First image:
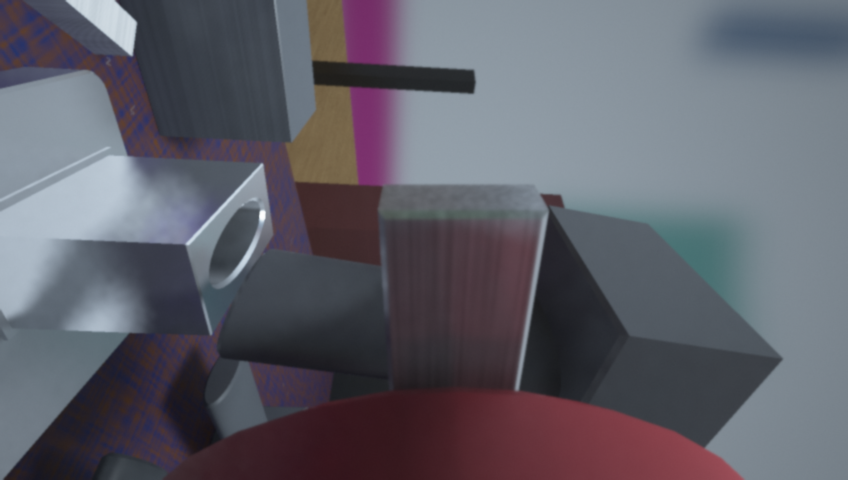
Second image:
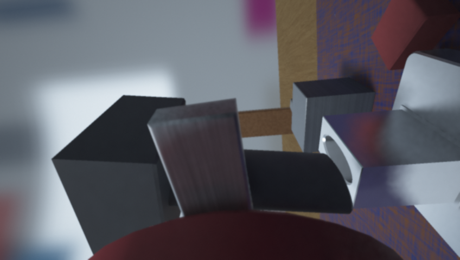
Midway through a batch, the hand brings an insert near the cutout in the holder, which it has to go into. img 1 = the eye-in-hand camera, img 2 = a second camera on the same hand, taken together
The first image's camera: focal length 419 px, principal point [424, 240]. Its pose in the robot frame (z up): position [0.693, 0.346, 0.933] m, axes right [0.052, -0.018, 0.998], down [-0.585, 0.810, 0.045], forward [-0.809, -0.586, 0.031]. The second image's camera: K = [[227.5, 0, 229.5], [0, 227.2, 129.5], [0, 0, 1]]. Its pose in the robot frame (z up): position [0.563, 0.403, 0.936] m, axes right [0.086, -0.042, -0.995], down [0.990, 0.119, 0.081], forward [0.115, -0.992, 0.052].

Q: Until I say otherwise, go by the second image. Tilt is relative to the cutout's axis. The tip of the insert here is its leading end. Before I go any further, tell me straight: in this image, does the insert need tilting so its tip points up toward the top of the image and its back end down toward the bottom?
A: Yes
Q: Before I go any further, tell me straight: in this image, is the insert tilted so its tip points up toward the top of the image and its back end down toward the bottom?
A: No
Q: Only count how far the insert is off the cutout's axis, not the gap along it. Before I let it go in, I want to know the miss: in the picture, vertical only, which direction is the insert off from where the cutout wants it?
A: Down
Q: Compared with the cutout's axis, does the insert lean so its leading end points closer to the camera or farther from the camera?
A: Farther
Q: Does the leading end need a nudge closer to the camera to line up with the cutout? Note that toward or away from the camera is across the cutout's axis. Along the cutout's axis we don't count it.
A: No
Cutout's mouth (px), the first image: [241, 238]
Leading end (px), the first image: [246, 295]
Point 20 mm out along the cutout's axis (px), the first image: [314, 241]
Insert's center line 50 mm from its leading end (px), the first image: [451, 325]
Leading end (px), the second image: [335, 179]
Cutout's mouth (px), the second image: [335, 156]
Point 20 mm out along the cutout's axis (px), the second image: [298, 159]
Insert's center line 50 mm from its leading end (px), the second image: [228, 174]
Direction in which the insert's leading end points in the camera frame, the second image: [1.00, 0.05, 0.01]
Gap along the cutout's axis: 8 mm
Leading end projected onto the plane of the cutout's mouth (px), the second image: [354, 178]
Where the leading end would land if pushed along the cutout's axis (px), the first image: [210, 294]
